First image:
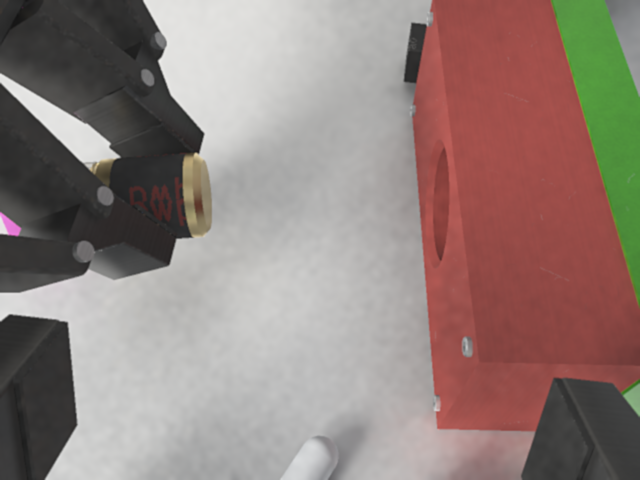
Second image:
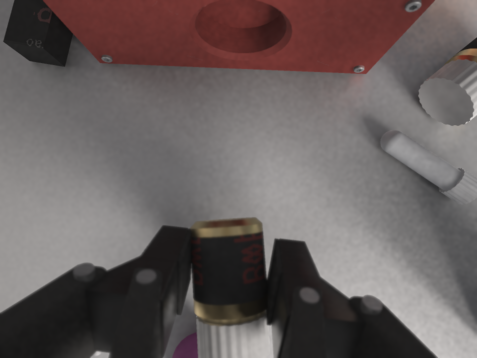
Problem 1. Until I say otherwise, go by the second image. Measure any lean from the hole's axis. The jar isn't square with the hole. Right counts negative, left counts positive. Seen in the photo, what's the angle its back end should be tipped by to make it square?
6°
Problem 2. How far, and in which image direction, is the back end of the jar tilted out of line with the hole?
6° to the right
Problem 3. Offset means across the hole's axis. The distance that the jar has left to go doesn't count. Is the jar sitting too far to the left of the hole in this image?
Yes
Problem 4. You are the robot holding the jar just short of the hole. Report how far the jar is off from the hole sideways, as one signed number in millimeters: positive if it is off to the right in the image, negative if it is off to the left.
-2.4 mm
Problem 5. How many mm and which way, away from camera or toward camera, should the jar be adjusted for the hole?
0.8 mm toward the camera.
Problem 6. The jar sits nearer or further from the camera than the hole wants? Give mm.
Further, 0.8 mm.
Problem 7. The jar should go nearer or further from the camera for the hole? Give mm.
Nearer, 0.8 mm.
